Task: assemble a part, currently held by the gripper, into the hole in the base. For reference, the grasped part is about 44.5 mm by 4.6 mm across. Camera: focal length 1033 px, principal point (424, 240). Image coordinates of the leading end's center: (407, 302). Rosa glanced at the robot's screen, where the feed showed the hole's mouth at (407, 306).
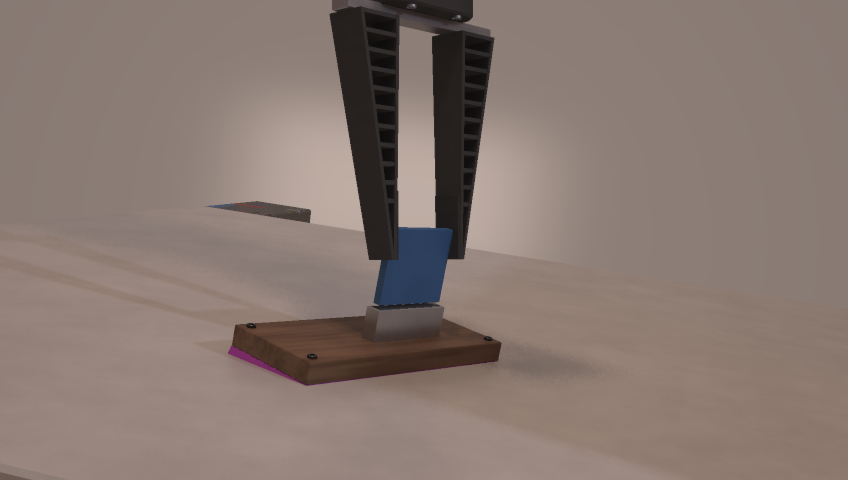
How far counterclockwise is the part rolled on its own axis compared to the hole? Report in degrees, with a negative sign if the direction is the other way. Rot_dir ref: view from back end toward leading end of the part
0
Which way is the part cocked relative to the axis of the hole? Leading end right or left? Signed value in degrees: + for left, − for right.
0
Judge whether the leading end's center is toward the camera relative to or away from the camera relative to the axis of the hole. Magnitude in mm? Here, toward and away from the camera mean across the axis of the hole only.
Can't tell exactly from this view: probably between 6.0 mm toward and 4.0 mm away. I'd look again from closer, or from another side.
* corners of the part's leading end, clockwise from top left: (373, 303), (433, 299), (439, 302), (379, 305)
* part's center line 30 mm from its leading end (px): (417, 246)
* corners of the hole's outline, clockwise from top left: (371, 306), (432, 302), (440, 305), (379, 309)
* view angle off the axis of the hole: 77°
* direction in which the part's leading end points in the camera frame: [-0.18, 0.97, 0.16]
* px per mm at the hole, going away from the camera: 0.4
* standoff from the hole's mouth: 1.8 mm
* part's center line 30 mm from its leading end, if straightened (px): (417, 246)
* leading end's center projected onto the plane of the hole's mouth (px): (406, 305)
